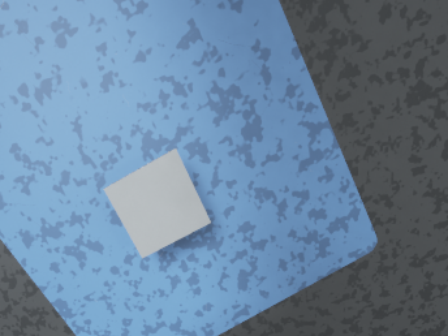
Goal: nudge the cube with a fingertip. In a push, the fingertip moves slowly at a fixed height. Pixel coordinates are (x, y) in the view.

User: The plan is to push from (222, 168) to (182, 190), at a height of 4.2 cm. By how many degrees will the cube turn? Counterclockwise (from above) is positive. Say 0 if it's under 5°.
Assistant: 0

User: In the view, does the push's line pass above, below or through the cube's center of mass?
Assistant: Through it

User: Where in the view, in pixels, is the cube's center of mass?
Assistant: (157, 201)

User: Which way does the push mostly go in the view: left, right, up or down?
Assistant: left
